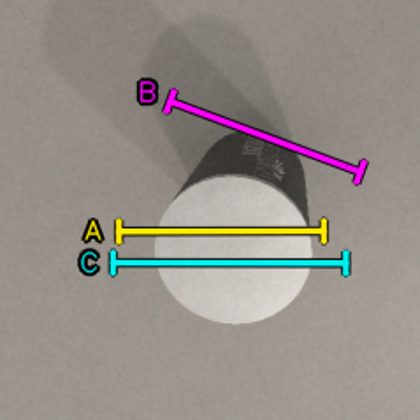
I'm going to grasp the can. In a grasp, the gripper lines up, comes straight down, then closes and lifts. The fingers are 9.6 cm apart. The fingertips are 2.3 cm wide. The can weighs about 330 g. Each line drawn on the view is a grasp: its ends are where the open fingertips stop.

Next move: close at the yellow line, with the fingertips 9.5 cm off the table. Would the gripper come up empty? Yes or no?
No
